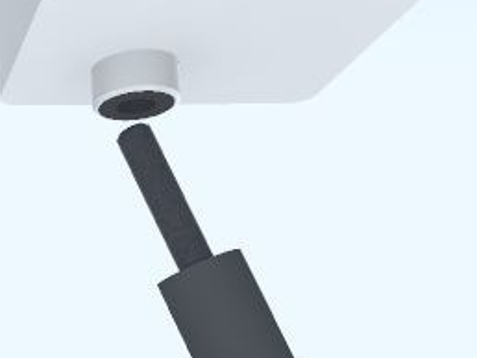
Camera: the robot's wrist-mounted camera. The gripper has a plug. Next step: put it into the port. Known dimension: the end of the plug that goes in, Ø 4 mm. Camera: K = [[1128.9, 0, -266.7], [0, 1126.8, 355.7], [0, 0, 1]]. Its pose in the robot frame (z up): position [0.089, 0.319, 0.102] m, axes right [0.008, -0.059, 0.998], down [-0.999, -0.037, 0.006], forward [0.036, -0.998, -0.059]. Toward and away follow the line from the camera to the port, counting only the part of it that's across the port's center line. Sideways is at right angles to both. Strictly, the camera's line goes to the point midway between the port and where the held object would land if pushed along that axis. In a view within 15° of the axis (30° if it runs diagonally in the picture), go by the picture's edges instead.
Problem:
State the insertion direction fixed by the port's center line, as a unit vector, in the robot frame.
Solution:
[0.99, -0.15, 0.00]
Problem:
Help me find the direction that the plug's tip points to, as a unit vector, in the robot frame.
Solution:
[0.92, -0.14, -0.37]
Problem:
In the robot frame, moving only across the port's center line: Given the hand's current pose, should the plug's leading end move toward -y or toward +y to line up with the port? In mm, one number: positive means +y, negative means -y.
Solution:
2
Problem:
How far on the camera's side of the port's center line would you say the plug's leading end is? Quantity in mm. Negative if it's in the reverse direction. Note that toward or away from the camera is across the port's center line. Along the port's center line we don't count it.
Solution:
-2
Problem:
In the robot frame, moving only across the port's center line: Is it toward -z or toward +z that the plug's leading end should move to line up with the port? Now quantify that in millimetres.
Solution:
0 mm
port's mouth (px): (136, 105)
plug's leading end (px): (130, 129)
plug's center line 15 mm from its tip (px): (186, 244)
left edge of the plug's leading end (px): (119, 134)
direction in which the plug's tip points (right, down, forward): [-0.36, -0.91, 0.20]
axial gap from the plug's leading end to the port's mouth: 2 mm
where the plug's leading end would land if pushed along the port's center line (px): (130, 114)
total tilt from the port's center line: 22°
